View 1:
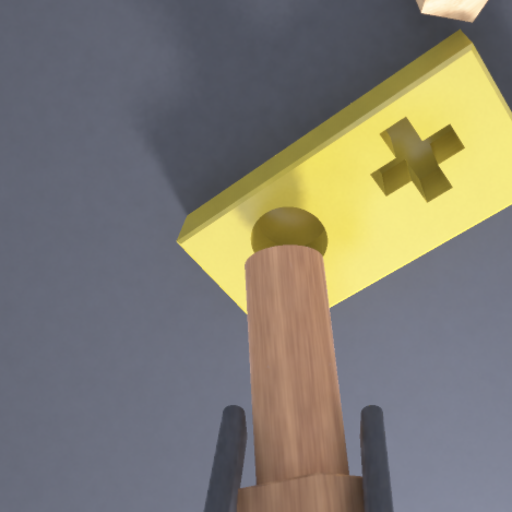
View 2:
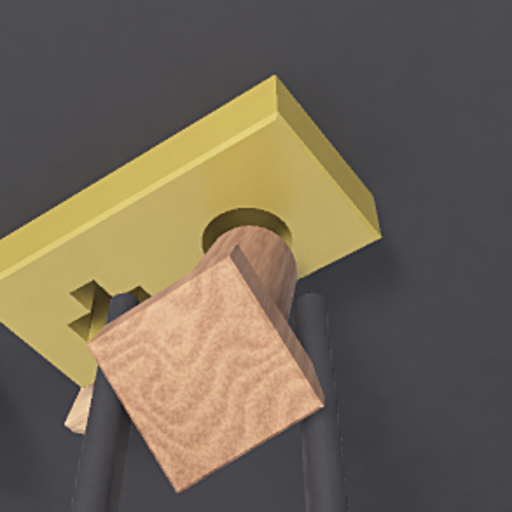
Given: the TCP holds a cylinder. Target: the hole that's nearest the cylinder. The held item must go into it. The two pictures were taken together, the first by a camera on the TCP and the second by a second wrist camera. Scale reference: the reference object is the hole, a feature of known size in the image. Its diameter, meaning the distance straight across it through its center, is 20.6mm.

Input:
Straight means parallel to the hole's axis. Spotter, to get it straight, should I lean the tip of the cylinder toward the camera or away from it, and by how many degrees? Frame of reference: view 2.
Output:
Toward the camera, 31°

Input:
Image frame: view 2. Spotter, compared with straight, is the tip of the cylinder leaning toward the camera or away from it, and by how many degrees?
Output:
Away from the camera, 31°

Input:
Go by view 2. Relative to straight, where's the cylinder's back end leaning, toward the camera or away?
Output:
It's leaning toward the camera.

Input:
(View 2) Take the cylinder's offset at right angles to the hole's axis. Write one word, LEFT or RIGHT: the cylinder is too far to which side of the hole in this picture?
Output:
RIGHT

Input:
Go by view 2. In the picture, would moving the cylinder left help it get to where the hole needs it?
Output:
Yes

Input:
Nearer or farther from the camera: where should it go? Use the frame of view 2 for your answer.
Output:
farther

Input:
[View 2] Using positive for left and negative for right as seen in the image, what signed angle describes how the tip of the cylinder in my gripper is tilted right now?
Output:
-6°

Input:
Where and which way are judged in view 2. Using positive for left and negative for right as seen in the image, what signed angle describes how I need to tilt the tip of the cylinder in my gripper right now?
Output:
6°

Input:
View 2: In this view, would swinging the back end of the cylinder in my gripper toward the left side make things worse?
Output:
Yes
